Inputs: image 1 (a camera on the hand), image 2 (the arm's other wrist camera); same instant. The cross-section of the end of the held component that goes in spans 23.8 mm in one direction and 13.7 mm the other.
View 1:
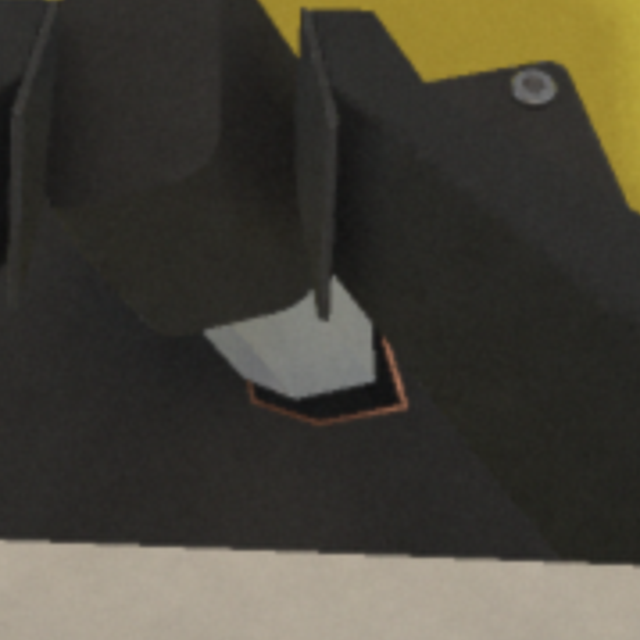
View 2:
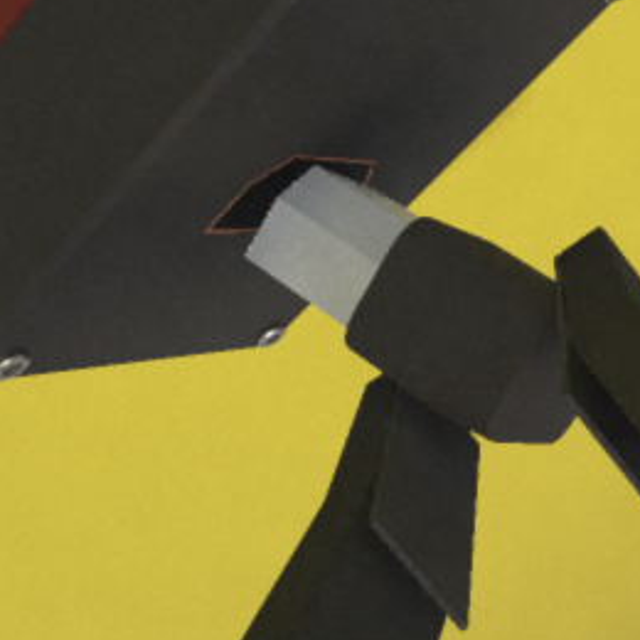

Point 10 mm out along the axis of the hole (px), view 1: (303, 257)
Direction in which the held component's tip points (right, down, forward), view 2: [-0.78, -0.44, 0.45]
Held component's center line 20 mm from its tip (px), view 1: (222, 184)
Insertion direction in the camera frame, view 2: [-0.56, -0.74, 0.37]
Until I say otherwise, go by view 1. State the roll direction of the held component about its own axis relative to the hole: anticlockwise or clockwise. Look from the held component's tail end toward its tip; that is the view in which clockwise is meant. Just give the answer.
Clockwise
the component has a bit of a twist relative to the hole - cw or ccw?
cw
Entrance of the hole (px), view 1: (305, 316)
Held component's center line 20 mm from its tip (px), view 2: (435, 299)
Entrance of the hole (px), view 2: (302, 195)
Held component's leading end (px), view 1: (304, 288)
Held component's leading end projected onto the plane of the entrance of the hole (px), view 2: (302, 195)
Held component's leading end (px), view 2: (320, 223)
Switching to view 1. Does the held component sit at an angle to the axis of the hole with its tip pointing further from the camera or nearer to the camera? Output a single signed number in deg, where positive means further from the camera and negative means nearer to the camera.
4
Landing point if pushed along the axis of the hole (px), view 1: (305, 316)
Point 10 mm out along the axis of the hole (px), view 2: (340, 254)
